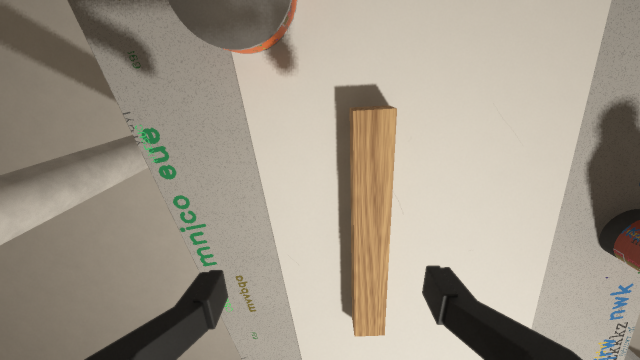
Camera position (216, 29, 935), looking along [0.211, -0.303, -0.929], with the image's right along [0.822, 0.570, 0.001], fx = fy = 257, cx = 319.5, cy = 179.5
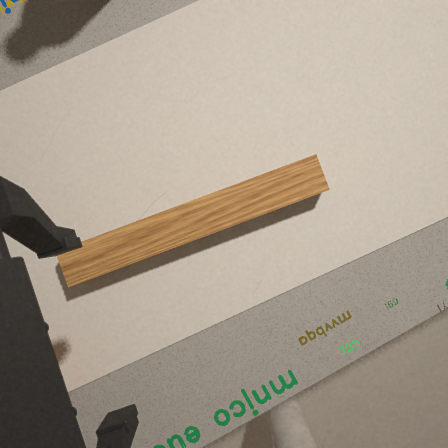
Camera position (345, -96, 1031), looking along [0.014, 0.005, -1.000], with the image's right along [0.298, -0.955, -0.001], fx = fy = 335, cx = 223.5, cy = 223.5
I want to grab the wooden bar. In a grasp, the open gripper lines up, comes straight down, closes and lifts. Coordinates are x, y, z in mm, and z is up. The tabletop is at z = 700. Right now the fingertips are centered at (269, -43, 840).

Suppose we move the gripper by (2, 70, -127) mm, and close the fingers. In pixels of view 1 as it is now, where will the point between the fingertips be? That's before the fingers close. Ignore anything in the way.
(371, 119)

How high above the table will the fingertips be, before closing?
13 mm

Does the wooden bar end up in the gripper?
Yes.
